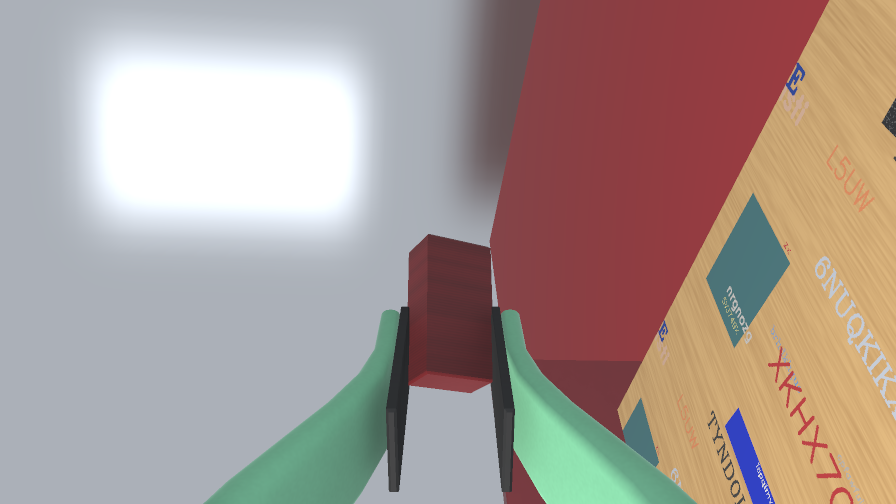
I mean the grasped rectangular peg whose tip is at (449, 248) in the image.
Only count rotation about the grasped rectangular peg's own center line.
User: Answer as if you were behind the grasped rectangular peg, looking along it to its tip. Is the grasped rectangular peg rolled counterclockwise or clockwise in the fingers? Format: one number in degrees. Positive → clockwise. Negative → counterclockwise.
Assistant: +26

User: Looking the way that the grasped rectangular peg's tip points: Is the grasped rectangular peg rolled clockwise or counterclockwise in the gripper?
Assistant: Clockwise

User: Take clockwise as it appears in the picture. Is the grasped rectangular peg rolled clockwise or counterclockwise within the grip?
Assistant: Clockwise
